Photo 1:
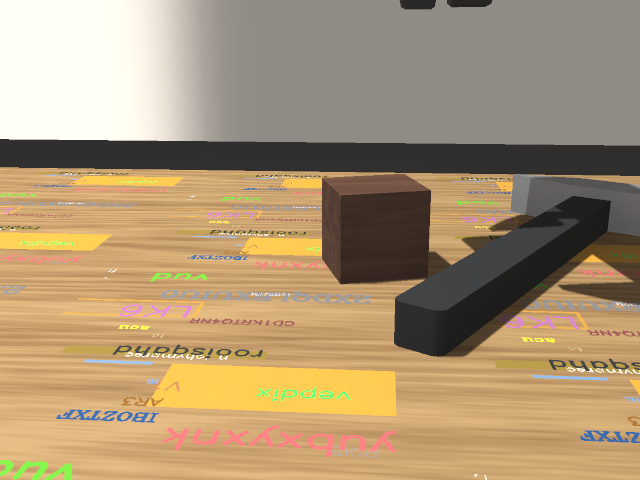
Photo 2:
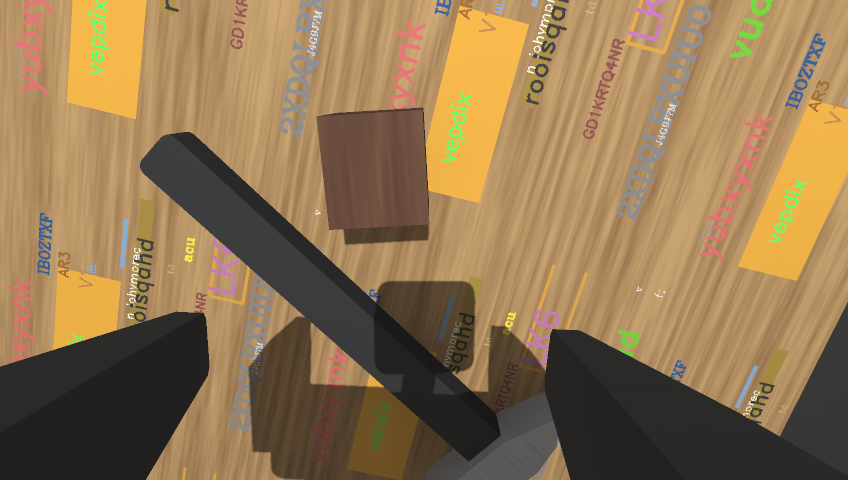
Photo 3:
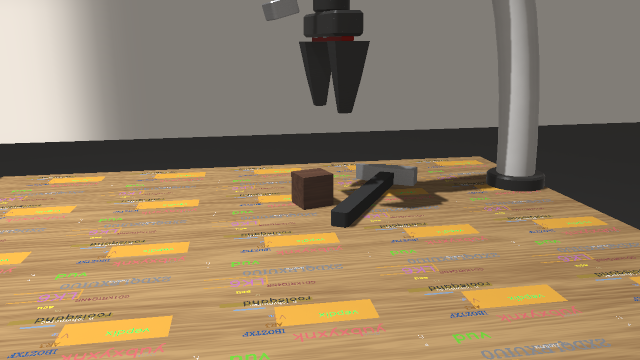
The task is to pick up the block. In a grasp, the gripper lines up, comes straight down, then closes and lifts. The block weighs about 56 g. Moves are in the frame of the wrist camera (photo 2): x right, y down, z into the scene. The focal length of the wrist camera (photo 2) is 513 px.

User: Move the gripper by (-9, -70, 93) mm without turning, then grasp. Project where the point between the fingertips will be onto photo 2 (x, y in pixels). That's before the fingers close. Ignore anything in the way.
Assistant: (375, 148)

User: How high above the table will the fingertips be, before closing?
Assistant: 26 mm

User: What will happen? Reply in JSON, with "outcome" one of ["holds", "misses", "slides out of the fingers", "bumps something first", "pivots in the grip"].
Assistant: {"outcome": "holds"}

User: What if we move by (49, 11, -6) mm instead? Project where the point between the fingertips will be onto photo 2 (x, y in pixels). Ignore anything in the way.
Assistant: (571, 399)
